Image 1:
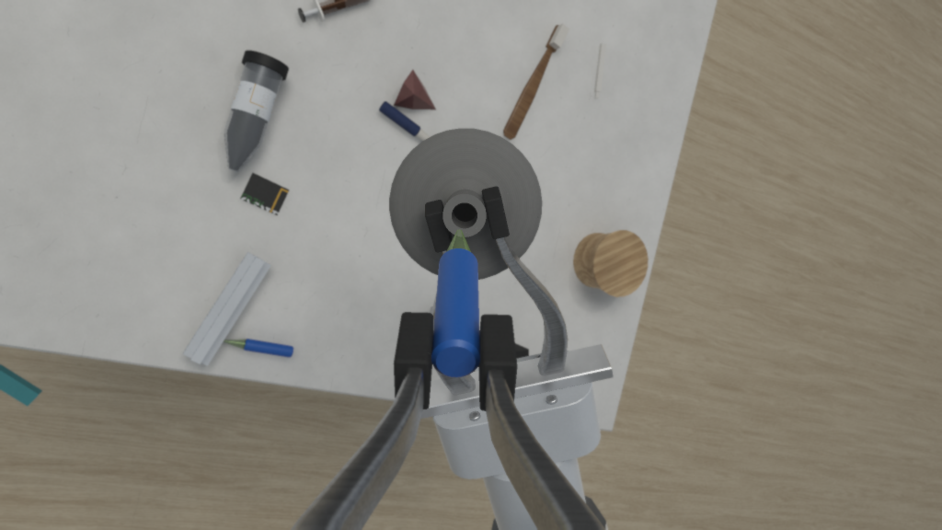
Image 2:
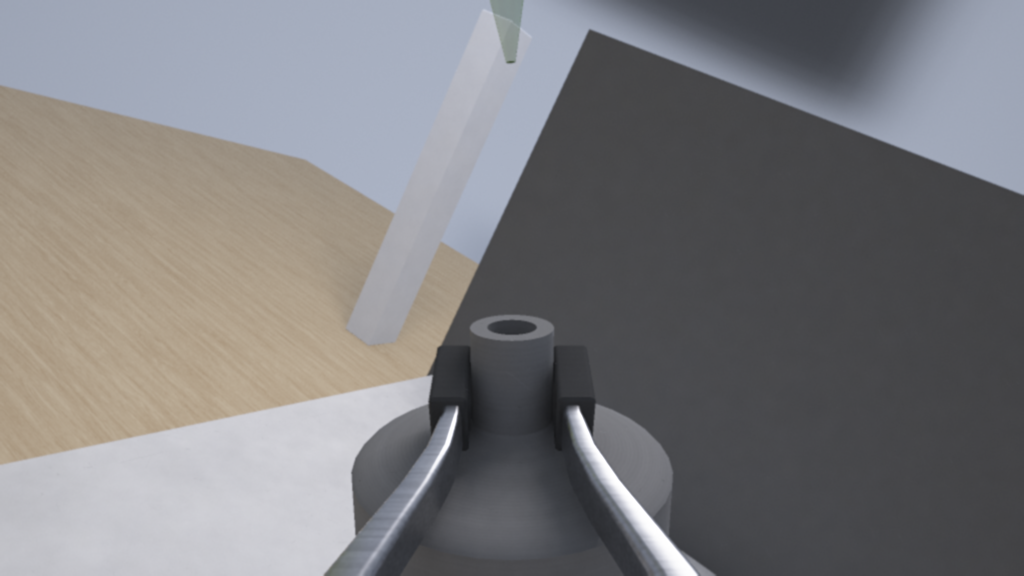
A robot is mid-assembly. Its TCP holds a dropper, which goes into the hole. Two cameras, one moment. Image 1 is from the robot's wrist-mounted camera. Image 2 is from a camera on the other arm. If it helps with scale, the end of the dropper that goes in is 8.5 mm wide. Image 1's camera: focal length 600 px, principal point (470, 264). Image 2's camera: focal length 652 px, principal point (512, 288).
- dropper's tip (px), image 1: (459, 231)
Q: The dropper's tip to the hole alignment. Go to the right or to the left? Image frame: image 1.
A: right
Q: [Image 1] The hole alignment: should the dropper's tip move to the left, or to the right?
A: right
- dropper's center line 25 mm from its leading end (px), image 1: (458, 278)
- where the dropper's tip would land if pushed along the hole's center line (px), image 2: (510, 323)
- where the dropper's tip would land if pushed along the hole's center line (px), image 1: (462, 210)
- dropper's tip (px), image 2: (510, 62)
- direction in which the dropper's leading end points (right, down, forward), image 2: [0.06, 0.84, 0.54]
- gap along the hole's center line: 47.8 mm
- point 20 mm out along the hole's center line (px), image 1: (463, 223)
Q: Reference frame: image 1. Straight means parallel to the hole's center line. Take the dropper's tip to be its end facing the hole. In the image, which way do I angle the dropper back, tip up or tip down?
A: Tip down
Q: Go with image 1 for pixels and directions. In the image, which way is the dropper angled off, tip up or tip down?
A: Tip up
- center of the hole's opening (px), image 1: (464, 215)
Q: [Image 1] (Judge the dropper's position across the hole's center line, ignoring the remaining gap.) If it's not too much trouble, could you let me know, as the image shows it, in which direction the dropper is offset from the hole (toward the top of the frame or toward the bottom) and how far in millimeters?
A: Toward the top of the frame, 1.8 mm
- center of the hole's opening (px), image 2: (511, 327)
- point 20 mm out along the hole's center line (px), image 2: (511, 222)
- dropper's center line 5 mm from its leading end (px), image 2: (508, 32)
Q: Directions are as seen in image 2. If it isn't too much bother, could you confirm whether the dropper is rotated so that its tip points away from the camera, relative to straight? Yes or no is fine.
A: Yes
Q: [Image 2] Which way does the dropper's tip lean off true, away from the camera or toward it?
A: Away
